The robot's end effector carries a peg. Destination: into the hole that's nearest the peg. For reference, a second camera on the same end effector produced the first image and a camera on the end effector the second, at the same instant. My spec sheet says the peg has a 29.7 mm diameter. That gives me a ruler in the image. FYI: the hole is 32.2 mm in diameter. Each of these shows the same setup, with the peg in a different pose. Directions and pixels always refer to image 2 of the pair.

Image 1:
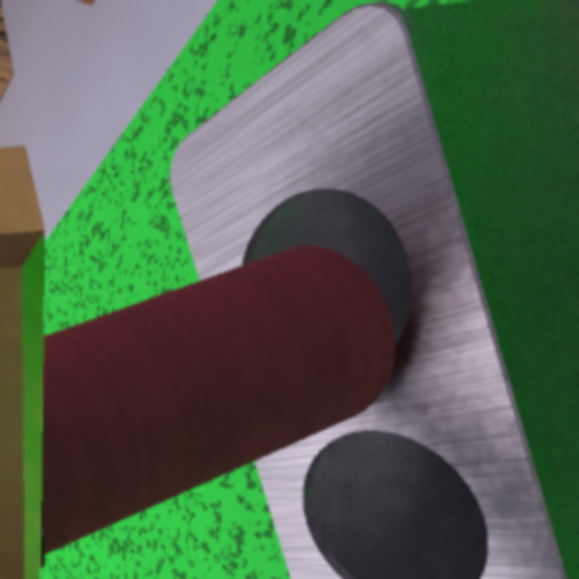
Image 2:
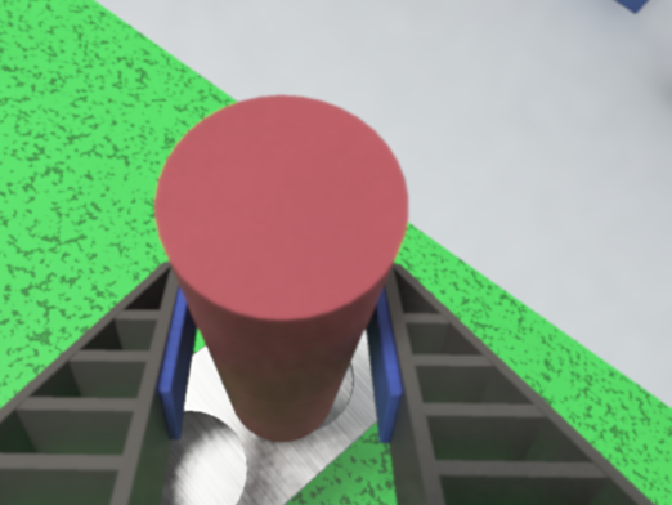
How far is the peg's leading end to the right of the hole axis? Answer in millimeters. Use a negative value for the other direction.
-5

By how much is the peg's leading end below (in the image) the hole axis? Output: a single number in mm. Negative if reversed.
4
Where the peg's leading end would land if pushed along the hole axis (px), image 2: (280, 390)
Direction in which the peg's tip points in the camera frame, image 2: [0.01, 0.34, 0.94]
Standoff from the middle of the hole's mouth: 4 mm

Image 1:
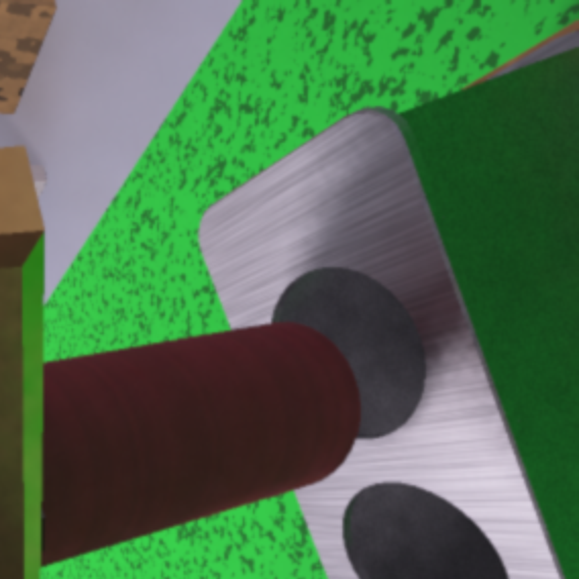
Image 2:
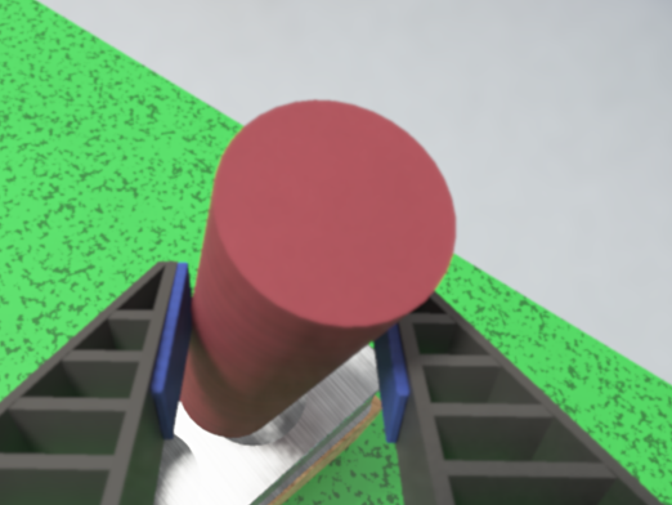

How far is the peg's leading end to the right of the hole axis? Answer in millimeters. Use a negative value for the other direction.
-5

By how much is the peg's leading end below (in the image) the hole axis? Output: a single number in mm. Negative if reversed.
1
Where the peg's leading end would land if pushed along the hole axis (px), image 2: (236, 393)
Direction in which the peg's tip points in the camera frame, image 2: [-0.19, 0.33, 0.93]
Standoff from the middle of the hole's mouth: 13 mm

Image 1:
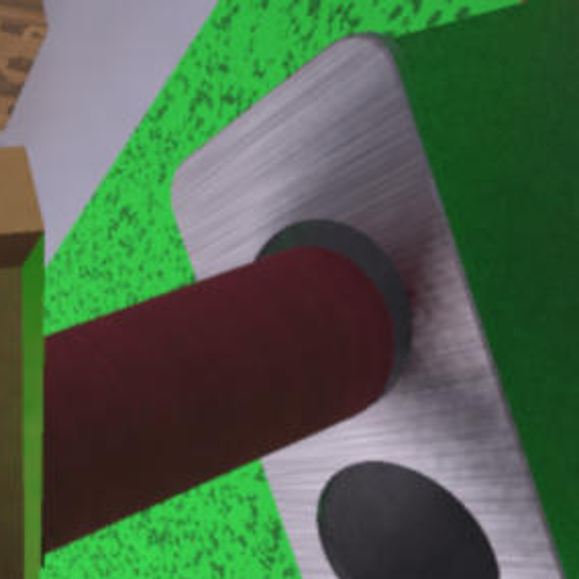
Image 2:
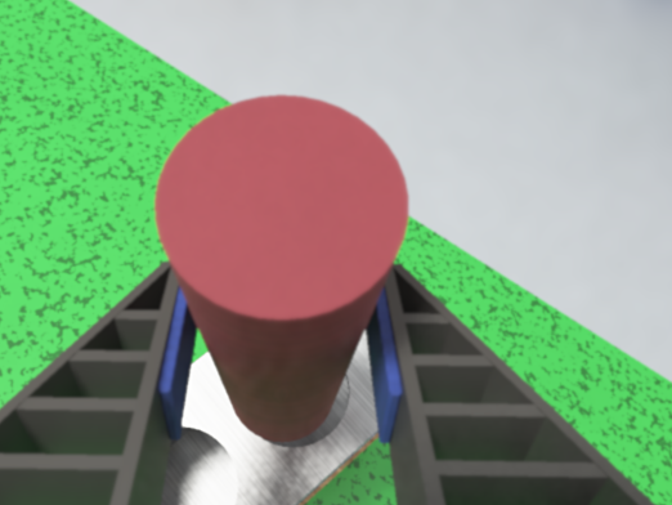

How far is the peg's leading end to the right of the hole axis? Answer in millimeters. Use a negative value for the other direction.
-3

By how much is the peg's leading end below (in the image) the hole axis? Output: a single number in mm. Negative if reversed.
0
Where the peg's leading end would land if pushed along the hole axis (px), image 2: (281, 388)
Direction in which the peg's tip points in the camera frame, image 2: [0.01, 0.34, 0.94]
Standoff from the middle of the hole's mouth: 0 mm

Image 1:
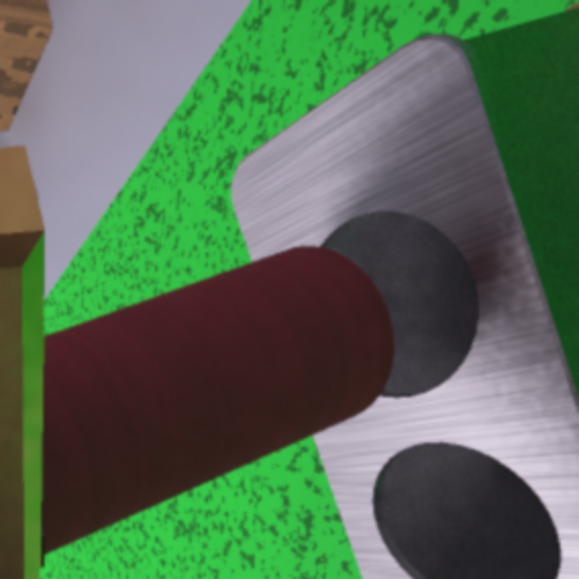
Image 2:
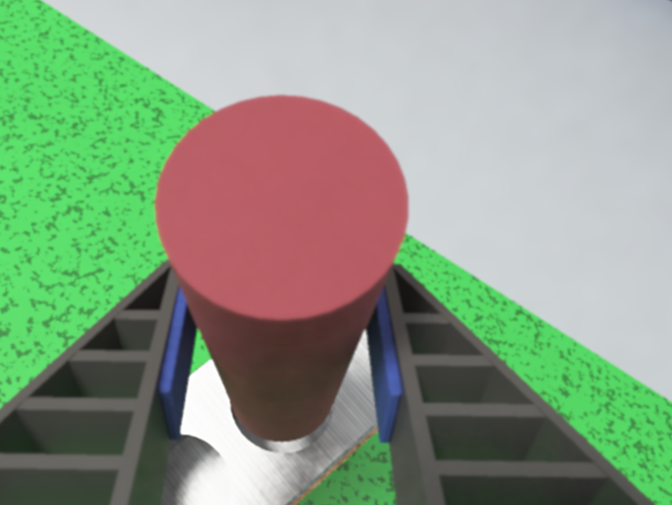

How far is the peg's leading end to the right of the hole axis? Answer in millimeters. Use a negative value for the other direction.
0

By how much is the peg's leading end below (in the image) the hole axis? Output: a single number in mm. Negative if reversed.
0
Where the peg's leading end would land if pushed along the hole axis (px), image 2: (281, 399)
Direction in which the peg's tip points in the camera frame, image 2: [0.01, 0.34, 0.94]
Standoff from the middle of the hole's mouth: 16 mm

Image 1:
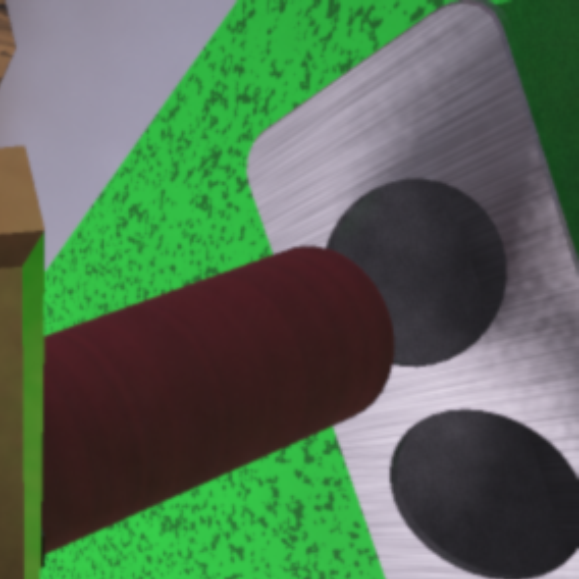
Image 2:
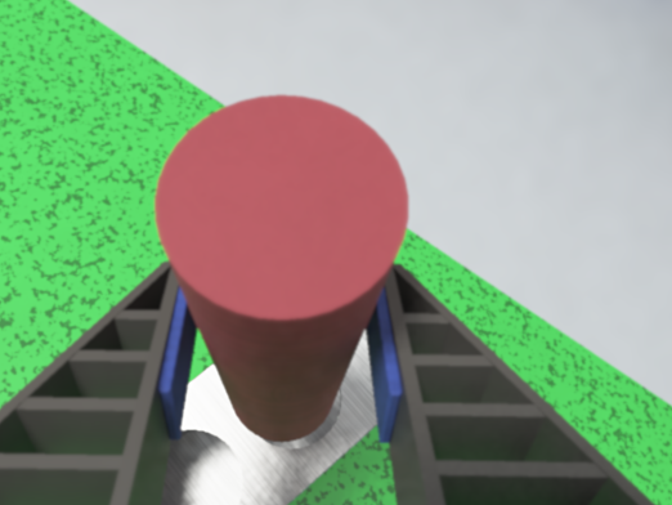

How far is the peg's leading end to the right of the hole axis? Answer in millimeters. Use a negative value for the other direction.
-4

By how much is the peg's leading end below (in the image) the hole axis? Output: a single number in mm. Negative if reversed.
1
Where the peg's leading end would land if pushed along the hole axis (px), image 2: (279, 400)
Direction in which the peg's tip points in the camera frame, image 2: [0.01, 0.34, 0.94]
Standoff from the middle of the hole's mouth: 22 mm
